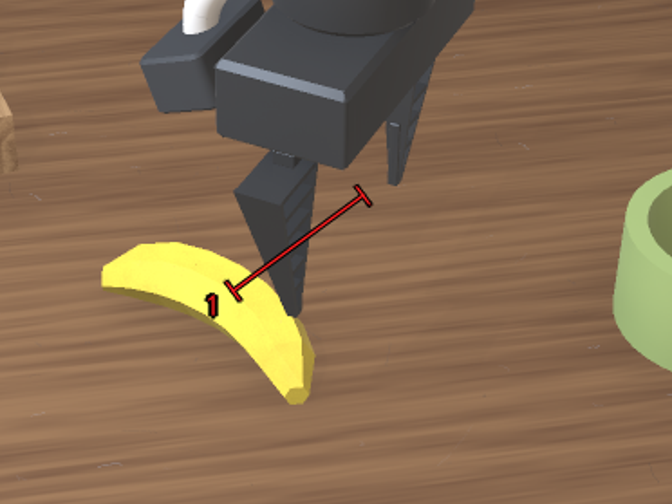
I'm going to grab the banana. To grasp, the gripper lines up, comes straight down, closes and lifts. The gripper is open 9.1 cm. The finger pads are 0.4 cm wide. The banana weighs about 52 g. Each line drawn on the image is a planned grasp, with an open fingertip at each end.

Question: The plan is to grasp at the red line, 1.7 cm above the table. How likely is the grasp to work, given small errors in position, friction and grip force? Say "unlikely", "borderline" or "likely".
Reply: unlikely
